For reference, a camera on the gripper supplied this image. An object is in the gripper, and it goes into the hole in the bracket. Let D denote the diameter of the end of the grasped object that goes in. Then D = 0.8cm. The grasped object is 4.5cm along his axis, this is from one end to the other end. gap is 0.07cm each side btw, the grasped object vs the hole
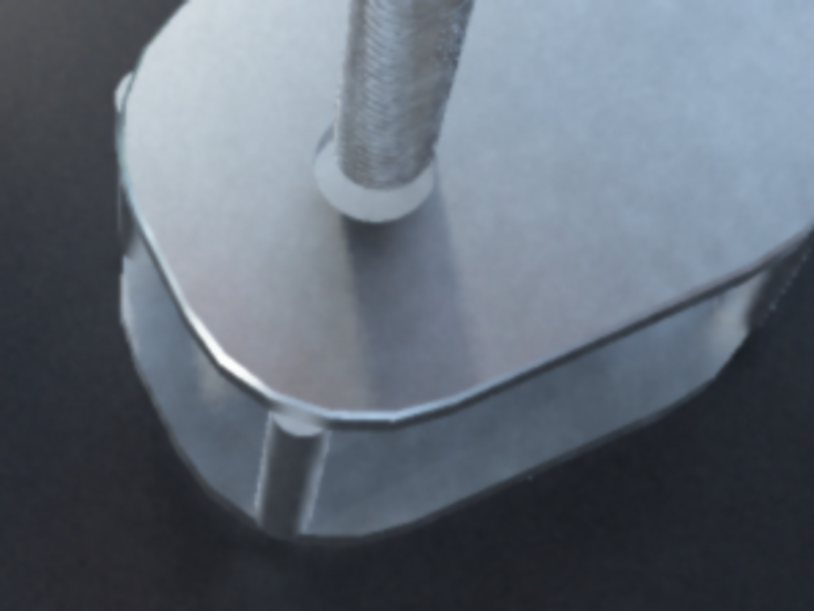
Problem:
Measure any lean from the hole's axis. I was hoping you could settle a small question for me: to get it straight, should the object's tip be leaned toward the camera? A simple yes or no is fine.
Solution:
Yes
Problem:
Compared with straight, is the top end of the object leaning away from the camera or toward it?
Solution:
Toward
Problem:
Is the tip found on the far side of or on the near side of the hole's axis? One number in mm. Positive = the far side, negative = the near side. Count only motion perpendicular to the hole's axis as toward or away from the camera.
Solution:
+1.0
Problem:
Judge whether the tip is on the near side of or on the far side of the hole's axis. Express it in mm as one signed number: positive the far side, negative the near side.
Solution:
+1.0
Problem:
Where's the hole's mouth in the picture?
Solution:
(375, 164)
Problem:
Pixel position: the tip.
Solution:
(383, 142)
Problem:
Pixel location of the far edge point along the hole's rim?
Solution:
(387, 108)
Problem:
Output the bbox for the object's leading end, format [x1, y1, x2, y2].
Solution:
[332, 93, 434, 192]
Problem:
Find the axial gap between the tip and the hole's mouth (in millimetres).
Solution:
1.5
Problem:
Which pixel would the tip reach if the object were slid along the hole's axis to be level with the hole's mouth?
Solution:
(381, 152)
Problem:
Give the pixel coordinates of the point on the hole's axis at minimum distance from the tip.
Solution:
(377, 154)
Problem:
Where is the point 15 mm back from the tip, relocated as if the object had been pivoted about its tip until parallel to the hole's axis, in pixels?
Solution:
(405, 38)
